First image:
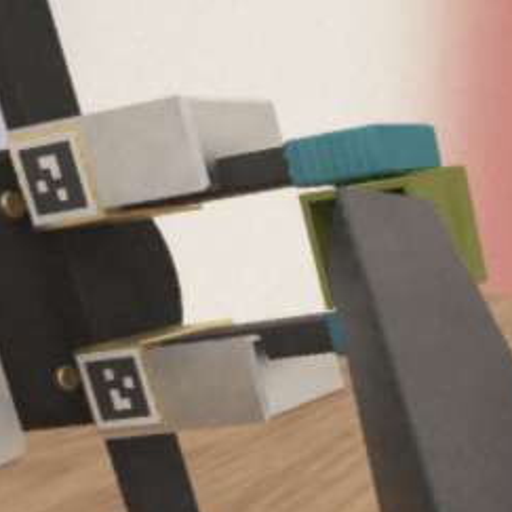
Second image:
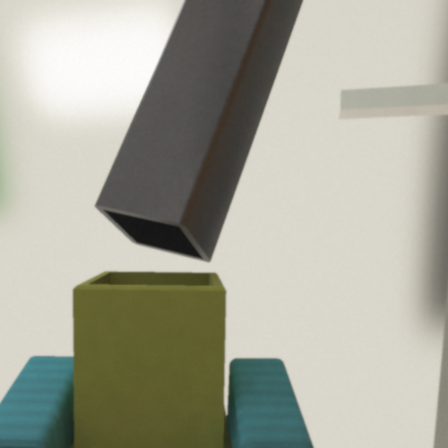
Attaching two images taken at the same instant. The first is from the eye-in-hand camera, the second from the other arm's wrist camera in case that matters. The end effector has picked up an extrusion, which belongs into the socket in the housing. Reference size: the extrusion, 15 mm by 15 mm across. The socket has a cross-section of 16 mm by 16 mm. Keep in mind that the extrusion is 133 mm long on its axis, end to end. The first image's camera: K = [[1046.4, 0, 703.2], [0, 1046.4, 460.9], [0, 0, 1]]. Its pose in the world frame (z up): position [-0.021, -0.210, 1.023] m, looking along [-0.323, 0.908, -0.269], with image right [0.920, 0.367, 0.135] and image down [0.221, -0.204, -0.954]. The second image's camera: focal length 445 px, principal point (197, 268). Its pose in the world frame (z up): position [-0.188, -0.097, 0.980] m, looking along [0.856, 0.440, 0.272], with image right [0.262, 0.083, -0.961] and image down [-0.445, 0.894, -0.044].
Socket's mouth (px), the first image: (367, 244)
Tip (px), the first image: (381, 239)
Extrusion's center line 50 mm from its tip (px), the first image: (430, 376)
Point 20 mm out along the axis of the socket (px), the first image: (324, 253)
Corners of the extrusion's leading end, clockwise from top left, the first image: (336, 185), (436, 200), (423, 289), (327, 278)
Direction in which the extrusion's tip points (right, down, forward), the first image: [-0.36, -0.50, 0.79]
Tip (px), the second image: (155, 235)
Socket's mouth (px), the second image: (156, 278)
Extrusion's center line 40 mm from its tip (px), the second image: (236, 30)
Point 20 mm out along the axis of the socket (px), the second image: (156, 136)
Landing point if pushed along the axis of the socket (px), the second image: (155, 274)
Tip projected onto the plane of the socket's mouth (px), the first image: (392, 237)

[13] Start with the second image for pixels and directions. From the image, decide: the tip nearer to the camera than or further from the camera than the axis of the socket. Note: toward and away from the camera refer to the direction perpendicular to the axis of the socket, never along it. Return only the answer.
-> Further

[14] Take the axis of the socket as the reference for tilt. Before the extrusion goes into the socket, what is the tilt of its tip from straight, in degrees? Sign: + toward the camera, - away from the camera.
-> +18°

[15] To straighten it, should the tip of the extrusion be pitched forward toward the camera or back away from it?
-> The tip should be pitched back away from the camera.

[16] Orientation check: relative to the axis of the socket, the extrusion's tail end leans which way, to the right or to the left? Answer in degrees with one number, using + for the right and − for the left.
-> 20

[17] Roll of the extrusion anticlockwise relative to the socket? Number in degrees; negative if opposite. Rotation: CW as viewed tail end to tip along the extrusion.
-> -21

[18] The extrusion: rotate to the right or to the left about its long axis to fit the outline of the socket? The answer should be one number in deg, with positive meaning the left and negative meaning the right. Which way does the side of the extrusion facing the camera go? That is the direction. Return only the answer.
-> -21

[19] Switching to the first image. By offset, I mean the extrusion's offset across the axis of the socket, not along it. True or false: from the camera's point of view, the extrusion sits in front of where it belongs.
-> True

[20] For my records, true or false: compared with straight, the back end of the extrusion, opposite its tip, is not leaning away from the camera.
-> True

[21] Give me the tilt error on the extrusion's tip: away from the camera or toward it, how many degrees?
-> Away from the camera, 19°
